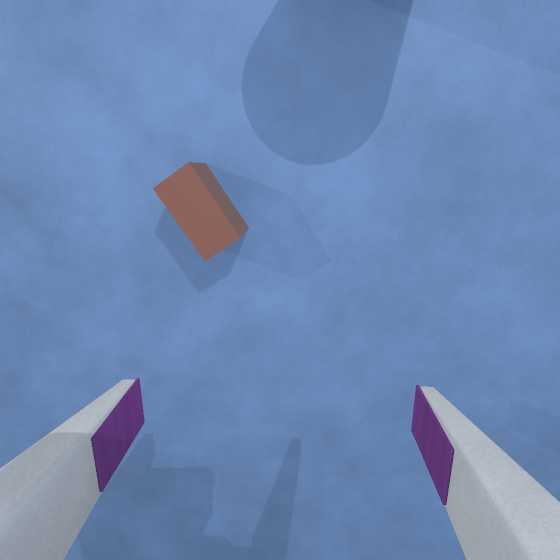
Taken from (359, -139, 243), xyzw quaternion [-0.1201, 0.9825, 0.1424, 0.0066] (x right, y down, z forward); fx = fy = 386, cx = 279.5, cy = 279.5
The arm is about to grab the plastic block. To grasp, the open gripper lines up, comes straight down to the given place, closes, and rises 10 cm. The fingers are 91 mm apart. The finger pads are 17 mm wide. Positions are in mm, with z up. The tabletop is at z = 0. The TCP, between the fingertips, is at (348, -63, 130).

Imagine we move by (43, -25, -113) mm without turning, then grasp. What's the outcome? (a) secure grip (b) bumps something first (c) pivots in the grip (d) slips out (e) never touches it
a

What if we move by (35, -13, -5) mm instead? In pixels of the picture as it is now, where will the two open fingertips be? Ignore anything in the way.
(52, 337) and (320, 342)

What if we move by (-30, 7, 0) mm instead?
(225, 438) and (493, 446)
